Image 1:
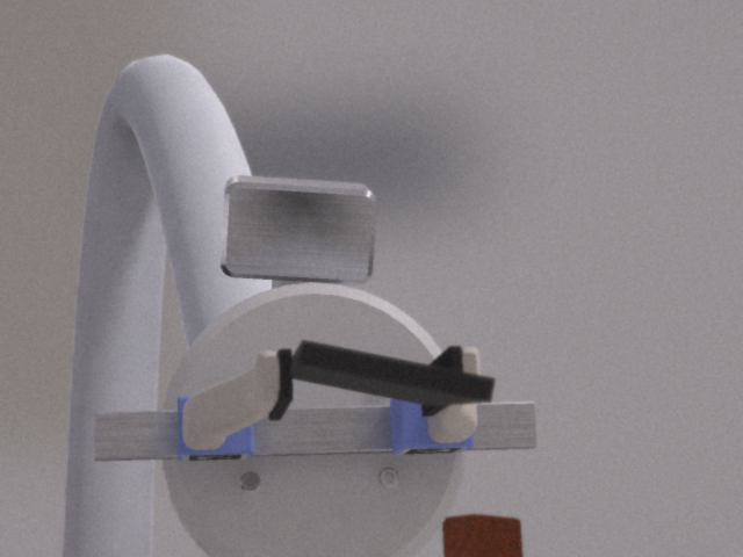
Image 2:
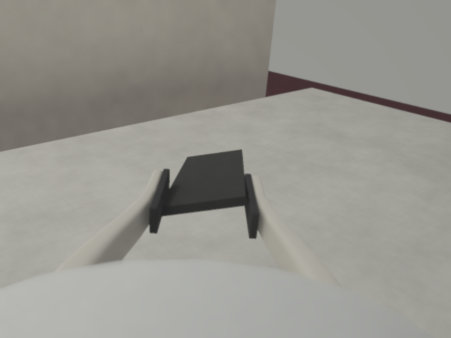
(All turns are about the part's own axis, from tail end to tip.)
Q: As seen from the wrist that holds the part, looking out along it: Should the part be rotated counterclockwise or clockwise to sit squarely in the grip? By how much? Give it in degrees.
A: Clockwise, 12.5°

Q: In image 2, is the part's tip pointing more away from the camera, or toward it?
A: Away
